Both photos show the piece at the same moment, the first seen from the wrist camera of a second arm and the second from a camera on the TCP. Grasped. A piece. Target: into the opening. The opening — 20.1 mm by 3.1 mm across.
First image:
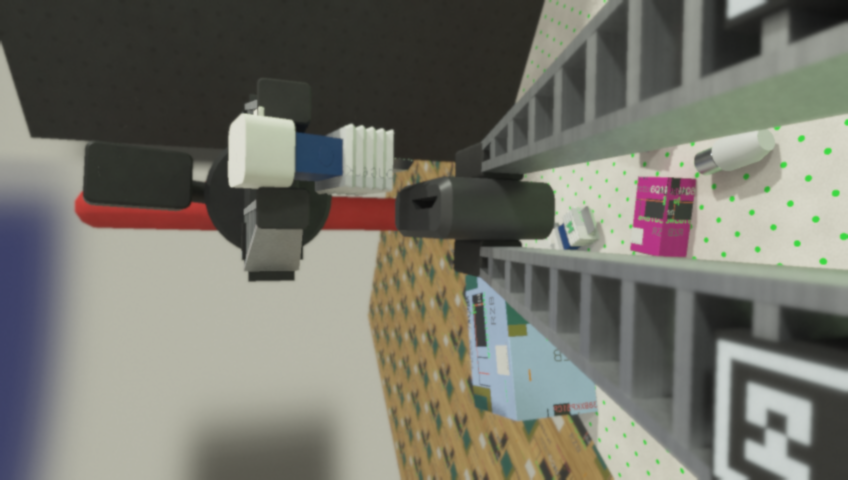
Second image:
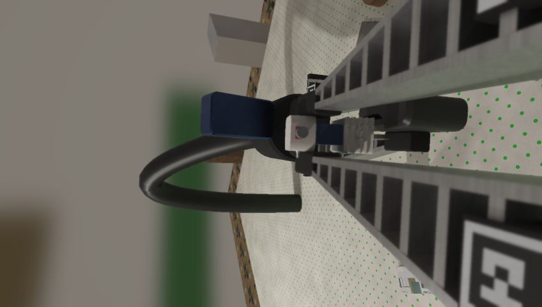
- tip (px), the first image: [399, 168]
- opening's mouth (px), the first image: [423, 203]
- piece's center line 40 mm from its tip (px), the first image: [263, 154]
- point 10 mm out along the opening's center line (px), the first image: [389, 202]
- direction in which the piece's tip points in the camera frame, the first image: [0.85, 0.00, 0.53]
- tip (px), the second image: [381, 137]
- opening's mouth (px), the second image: [371, 117]
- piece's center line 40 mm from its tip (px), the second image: [301, 134]
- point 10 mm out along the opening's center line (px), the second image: [354, 116]
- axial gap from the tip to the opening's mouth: 2.8 mm
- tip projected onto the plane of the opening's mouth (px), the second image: [386, 137]
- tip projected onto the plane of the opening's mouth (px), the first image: [408, 168]
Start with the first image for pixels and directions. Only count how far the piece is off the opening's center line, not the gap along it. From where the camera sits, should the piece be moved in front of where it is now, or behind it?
in front
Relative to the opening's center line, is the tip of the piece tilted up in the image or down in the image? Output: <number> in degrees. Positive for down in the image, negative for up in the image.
1
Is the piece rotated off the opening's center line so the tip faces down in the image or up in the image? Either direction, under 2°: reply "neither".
neither
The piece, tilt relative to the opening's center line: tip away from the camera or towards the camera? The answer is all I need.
away
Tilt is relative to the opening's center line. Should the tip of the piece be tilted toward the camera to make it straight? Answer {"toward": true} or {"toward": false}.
{"toward": true}
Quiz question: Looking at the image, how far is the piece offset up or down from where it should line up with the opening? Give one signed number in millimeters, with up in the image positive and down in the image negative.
+9.7 mm
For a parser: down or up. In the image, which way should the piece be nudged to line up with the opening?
down
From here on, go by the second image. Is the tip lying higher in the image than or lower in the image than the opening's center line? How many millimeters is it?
lower, 10.0 mm
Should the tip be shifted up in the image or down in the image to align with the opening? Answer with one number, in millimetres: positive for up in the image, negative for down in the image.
10.0
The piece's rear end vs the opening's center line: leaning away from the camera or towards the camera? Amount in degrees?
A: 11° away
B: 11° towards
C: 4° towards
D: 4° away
A
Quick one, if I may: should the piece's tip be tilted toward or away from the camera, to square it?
Away
